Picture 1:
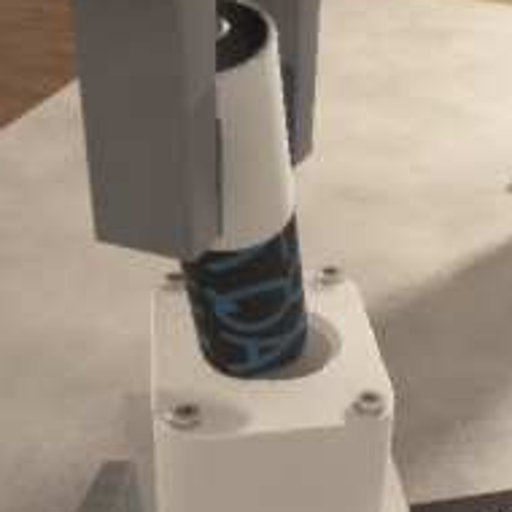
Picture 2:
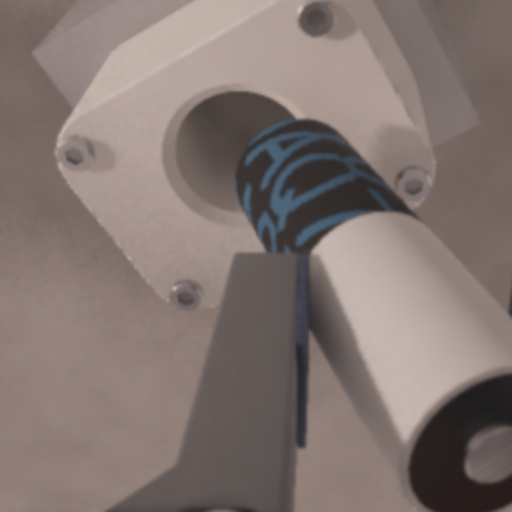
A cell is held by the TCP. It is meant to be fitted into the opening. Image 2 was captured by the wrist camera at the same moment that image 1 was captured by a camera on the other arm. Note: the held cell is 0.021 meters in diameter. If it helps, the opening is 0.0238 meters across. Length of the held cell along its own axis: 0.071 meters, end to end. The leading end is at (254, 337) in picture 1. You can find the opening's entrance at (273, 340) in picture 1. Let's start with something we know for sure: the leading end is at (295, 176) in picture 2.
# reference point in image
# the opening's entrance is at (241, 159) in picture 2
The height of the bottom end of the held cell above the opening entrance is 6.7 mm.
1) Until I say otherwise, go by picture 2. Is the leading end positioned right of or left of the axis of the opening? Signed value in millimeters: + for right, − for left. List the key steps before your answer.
Leading end at (295, 176), opening at (241, 159)
Gap along the axis ≈ 6.7 mm
Pushed straight in, it lands at (296, 159)
Its miss has a component of 54.8 px right
Scale that way ≈ 5.74 px/mm
Offset = 54.8 / 5.74 = 9.5 mm
Answer: 9.5
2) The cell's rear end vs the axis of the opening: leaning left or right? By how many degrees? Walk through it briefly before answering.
Leading end at (295, 176)
50 mm back along its center line: (415, 341)
If it were straight, that would be at (281, 361)
The difference has a component of 130.1 px right
At about 8.22 px/mm, that's 130.1 / 8.22 = 15.8 mm
Its rear end leans asin(15.8 / 50) = 18° that way, so its leading end points left
Answer: 18° right
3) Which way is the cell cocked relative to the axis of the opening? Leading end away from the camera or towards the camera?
Away
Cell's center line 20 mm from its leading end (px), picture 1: (242, 267)
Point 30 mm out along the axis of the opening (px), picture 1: (276, 209)
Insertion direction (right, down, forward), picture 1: [-0.09, 0.87, 0.48]
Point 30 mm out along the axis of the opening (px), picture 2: (223, 247)
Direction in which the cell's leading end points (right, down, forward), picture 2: [-0.32, -0.47, 0.83]
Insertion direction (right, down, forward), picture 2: [0.01, -0.51, 0.86]
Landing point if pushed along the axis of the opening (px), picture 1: (253, 365)
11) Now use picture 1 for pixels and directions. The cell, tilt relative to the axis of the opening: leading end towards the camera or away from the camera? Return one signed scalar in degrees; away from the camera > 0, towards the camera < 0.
18
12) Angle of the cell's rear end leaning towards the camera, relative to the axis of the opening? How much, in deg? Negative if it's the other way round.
18
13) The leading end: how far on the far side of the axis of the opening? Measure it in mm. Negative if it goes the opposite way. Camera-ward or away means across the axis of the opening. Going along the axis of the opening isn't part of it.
-8.8
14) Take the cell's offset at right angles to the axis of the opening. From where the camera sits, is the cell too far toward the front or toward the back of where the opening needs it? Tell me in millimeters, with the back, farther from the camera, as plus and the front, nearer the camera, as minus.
-8.8 mm
